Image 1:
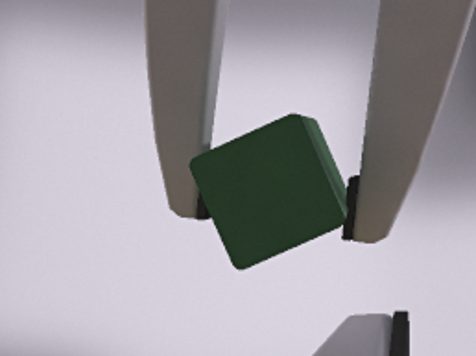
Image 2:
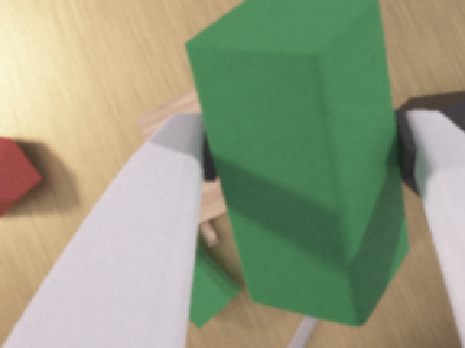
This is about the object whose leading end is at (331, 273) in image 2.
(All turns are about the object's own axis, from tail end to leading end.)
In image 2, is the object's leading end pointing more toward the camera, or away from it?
away
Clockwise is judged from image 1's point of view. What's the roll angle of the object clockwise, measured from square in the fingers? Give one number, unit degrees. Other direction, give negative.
-31
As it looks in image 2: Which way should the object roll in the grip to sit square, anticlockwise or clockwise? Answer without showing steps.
anticlockwise
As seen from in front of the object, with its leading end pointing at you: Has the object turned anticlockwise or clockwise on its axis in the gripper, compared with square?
anticlockwise
